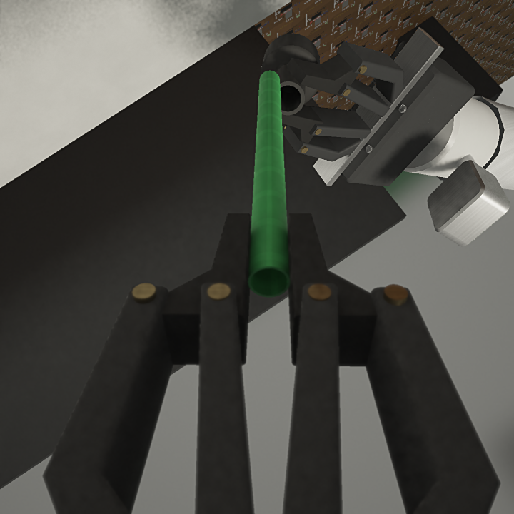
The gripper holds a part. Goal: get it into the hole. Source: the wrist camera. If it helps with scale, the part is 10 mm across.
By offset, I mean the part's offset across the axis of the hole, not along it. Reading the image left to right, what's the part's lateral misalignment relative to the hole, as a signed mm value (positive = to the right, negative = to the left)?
-10.7 mm

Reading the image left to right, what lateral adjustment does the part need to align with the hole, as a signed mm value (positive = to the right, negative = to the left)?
+10.7 mm

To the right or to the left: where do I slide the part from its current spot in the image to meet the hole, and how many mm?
To the right, 10.7 mm

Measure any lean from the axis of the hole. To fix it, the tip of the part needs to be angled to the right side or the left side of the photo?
It needs to be angled to the right side.

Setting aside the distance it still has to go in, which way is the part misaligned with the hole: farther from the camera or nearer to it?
Nearer

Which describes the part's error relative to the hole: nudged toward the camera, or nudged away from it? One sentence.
It's nudged toward the camera.
